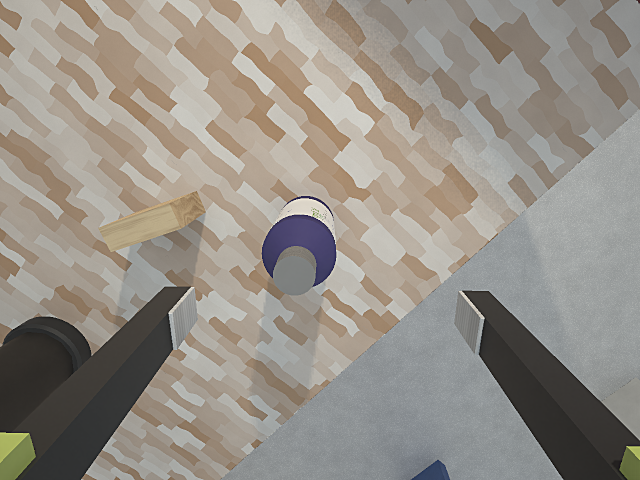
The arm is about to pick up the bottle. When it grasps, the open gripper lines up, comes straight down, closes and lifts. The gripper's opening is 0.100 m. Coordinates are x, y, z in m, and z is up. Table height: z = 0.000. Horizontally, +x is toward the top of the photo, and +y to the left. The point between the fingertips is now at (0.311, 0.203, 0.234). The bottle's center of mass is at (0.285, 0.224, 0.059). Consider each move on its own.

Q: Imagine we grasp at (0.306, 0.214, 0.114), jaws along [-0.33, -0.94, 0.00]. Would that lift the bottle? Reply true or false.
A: false

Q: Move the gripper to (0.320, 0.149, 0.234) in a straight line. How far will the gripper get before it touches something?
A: All the way

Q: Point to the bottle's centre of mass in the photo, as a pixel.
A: (302, 239)

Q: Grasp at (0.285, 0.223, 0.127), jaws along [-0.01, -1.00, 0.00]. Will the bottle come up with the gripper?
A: Yes.
